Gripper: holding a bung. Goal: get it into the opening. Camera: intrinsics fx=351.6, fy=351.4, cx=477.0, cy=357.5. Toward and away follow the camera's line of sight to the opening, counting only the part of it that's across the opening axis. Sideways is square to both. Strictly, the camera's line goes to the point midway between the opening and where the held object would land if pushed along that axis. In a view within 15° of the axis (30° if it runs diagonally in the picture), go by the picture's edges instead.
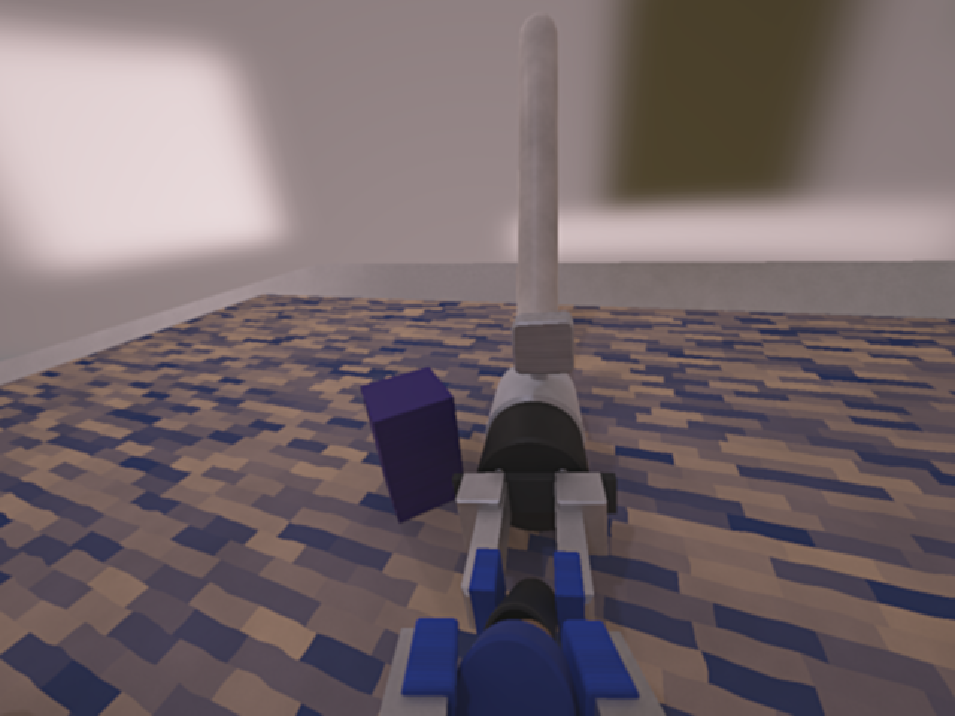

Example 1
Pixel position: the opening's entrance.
(517, 644)
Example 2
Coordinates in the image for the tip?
(529, 651)
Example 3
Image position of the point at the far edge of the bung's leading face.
(519, 679)
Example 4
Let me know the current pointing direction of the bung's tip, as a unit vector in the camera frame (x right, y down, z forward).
[0.24, 0.40, 0.89]
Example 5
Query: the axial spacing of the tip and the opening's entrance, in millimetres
6.1
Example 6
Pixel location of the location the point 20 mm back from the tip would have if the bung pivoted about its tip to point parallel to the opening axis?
(520, 680)
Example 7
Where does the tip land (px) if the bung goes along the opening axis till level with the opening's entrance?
(532, 644)
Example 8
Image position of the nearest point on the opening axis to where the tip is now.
(514, 651)
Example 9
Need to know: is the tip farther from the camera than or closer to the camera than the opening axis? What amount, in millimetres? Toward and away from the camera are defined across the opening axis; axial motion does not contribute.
2.5 mm closer
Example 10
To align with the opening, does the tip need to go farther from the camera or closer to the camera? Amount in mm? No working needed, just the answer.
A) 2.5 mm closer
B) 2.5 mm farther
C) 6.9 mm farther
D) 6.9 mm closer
B
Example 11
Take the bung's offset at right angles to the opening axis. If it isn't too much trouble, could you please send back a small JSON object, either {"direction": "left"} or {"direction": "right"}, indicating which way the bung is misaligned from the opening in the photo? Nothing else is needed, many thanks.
{"direction": "right"}
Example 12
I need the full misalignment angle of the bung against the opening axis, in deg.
0
